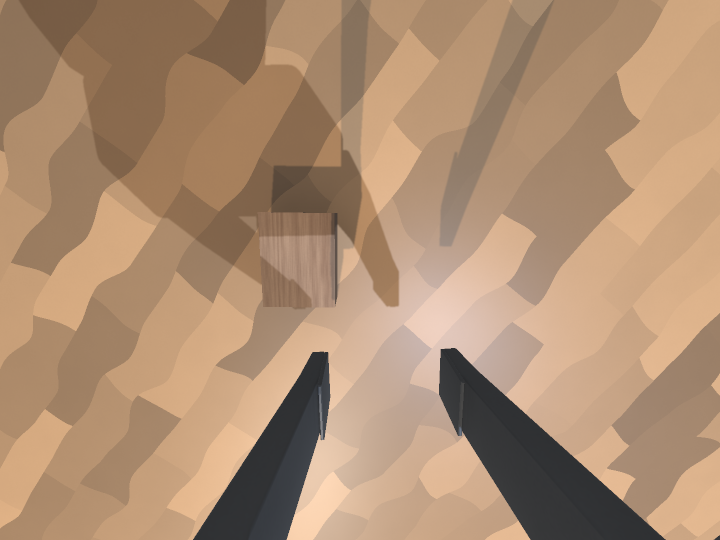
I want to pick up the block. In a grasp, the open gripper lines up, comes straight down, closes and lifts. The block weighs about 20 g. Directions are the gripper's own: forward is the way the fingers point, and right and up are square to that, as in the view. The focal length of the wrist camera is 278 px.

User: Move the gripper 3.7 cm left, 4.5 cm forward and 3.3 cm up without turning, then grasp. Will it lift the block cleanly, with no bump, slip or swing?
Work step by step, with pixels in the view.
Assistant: Open fingertips: (267, 273) and (350, 271)
Their height above the table: 0.4 cm
Way in: clear.
The fingers overlap it by 1.6 cm from their tips.
Width at the pads: 3.5 cm
Once gripped, the pads press on it head-on.
Weight: about 20 g
Center of mass: (301, 258), 0.9 cm horizontally from the middle of where it's gripped
The pads can hold that.
Answer: Yes.
